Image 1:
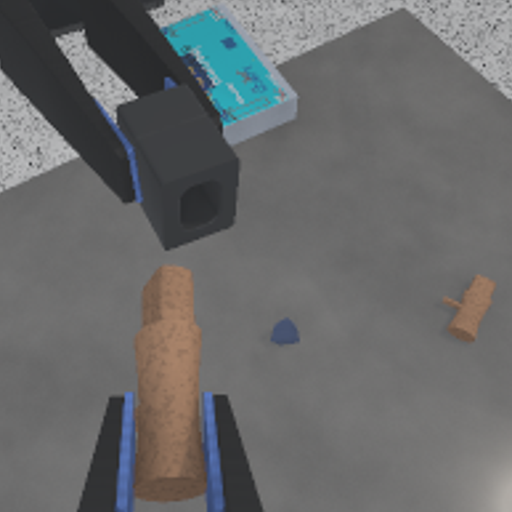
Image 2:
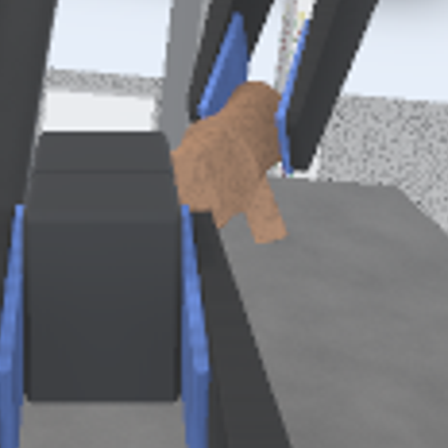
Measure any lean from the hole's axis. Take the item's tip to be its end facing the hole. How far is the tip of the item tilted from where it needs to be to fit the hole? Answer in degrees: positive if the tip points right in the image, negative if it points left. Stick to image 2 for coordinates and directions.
-23°
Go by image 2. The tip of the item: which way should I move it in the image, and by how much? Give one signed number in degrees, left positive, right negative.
-23°
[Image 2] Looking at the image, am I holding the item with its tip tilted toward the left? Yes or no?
Yes
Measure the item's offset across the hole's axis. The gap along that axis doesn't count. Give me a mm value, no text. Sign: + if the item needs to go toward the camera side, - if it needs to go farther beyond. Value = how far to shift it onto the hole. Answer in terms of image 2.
4
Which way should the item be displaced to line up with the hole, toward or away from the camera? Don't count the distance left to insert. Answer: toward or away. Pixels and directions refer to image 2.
toward
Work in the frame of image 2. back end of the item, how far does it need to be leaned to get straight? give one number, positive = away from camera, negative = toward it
-6°
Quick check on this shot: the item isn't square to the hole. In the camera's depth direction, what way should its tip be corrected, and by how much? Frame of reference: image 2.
Away from the camera, 6°
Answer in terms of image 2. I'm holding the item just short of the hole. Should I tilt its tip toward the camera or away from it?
Away from the camera.
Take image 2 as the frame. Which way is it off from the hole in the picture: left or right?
Right
